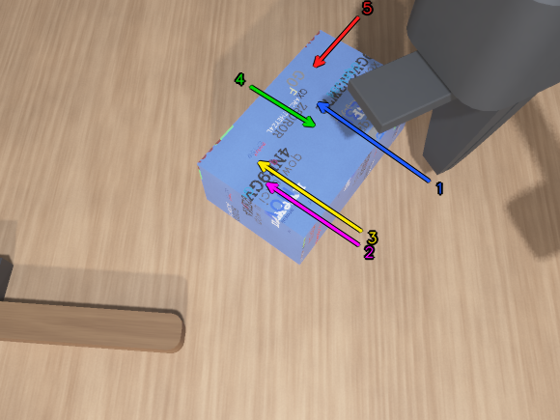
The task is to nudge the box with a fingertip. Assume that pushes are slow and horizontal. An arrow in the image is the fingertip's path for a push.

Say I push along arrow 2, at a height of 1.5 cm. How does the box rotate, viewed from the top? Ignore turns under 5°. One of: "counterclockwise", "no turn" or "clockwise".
clockwise
